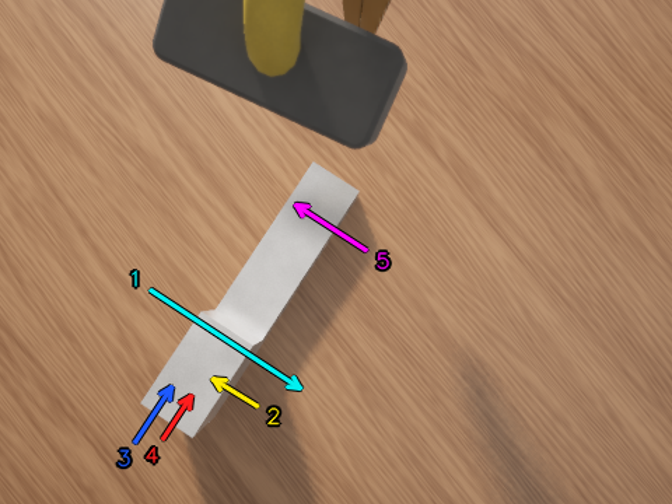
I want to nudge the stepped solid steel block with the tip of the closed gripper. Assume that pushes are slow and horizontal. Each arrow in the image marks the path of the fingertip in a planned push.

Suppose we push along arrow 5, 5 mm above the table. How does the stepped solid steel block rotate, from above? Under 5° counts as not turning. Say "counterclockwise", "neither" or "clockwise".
counterclockwise
